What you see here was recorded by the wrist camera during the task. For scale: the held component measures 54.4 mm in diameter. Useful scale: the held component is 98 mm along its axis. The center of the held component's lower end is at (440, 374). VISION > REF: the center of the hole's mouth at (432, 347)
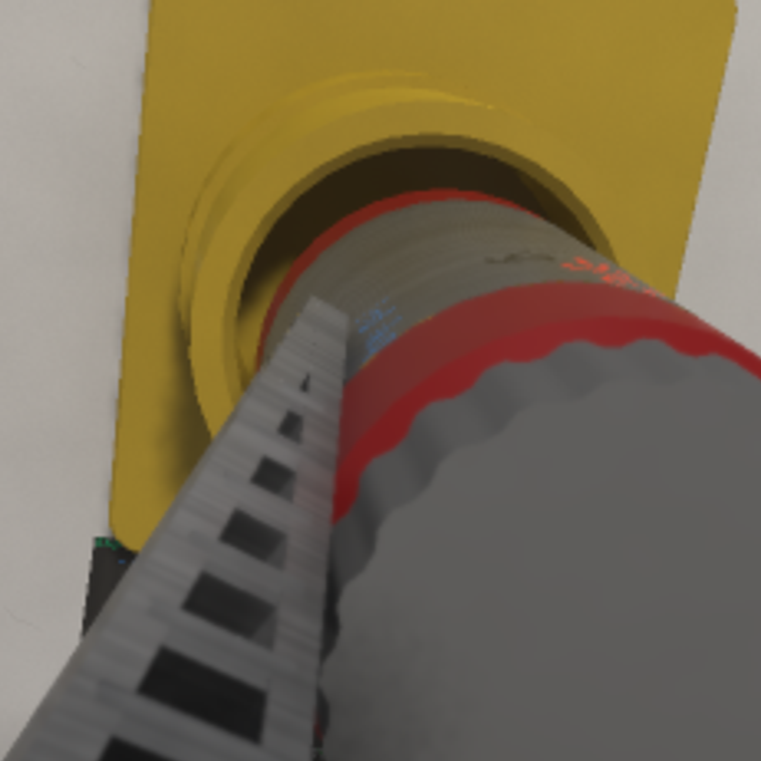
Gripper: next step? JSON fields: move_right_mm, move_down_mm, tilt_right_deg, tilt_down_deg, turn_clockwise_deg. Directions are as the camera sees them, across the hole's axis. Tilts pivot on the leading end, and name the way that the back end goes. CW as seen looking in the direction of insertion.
{"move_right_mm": 0.7, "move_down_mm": -1.2, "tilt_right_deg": 0, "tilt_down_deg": 0, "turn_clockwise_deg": 0}

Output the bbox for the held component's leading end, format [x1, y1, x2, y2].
[269, 202, 602, 531]

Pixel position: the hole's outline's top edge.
(427, 147)

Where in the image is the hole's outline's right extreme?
(617, 337)

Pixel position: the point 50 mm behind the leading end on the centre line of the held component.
(513, 487)

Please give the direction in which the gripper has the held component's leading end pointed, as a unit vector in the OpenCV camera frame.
[-0.23, -0.37, 0.90]

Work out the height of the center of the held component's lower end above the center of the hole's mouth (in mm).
11.6 mm

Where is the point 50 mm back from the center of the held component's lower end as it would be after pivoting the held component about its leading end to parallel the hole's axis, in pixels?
(512, 486)

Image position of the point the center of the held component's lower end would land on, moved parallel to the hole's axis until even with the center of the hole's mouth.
(428, 355)
